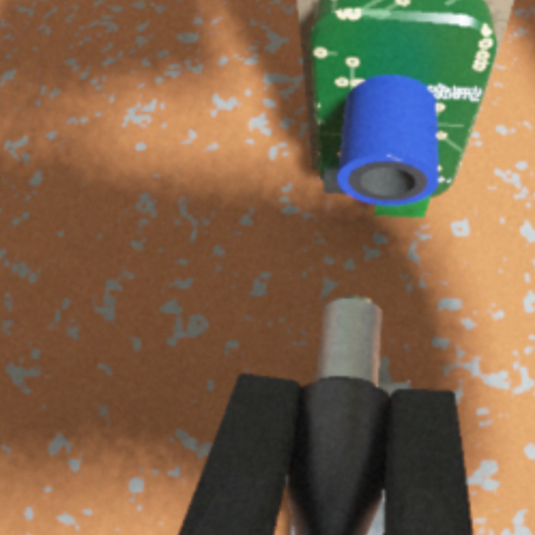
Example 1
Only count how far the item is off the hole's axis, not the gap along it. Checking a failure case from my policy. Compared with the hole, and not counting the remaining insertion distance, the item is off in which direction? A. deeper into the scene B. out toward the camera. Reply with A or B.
A

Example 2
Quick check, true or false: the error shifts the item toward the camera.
False

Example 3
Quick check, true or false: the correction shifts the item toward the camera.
True

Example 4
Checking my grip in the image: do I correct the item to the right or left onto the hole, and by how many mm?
Right, 3.8 mm

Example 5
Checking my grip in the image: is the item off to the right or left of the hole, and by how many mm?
Left, 3.8 mm

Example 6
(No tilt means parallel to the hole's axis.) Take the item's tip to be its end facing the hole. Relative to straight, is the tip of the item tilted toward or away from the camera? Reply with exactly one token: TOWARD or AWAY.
AWAY

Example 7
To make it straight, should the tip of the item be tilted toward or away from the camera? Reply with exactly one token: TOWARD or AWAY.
TOWARD
